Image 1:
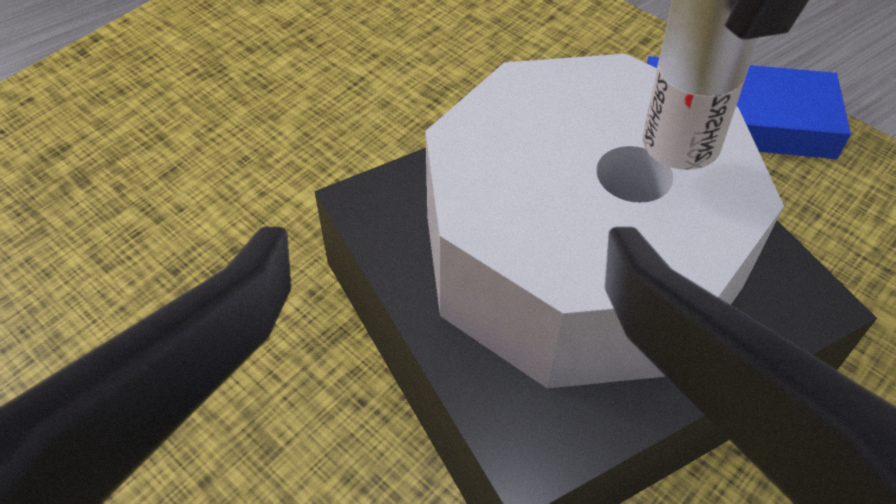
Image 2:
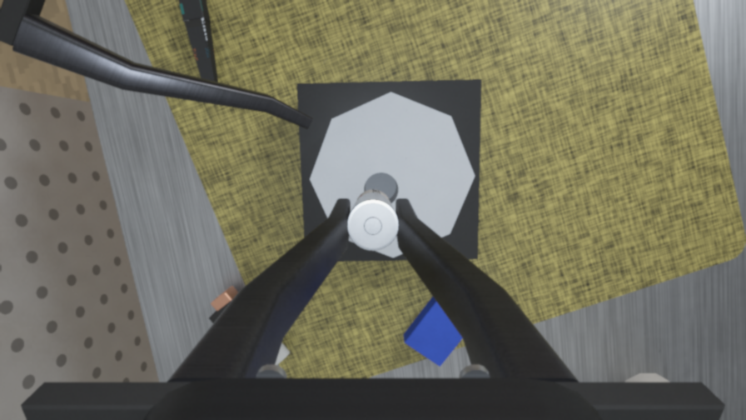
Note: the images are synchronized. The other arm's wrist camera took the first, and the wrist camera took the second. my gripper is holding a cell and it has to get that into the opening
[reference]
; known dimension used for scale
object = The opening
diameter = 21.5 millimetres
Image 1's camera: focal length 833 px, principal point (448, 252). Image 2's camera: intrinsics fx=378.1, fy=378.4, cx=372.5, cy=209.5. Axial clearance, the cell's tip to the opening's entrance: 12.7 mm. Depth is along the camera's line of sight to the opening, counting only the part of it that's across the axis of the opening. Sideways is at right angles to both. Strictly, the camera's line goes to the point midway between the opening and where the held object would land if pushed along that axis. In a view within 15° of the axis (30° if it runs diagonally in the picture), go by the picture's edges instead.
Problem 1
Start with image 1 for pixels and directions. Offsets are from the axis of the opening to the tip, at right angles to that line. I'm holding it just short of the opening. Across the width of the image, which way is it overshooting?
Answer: To the right.
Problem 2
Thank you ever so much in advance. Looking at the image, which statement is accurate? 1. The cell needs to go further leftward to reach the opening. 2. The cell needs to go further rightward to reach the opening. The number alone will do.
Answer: 1
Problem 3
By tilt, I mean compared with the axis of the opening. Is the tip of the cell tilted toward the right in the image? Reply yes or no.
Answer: yes
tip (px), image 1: (681, 141)
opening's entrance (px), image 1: (634, 173)
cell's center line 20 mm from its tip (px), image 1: (697, 85)
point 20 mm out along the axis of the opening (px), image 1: (648, 121)
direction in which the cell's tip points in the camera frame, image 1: [0.03, 0.60, 0.80]
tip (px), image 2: (373, 207)
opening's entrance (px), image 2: (381, 189)
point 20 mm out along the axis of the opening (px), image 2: (381, 193)
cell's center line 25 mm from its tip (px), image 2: (373, 212)
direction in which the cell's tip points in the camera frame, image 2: [0.00, -0.12, 0.99]
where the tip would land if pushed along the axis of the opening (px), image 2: (373, 204)
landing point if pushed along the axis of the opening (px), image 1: (671, 174)
